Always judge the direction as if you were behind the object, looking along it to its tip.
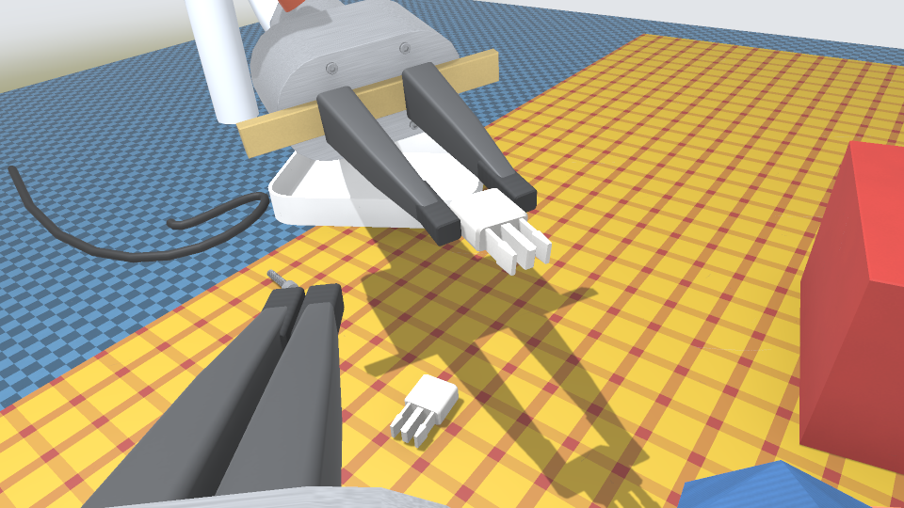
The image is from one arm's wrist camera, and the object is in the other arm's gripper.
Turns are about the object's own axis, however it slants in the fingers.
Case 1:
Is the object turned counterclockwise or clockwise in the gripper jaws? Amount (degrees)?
Counterclockwise, 7°
